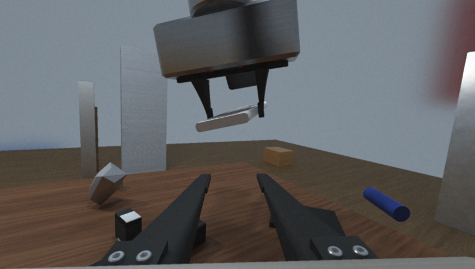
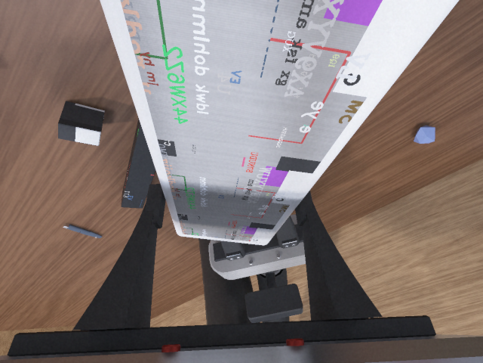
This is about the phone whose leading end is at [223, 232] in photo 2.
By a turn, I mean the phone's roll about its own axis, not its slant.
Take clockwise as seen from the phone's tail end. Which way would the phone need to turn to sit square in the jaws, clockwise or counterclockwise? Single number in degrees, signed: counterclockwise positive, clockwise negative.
6.3
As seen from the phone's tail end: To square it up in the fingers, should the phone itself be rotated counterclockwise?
Yes
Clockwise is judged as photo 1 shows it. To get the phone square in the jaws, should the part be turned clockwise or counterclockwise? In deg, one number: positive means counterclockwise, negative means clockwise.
-6.3
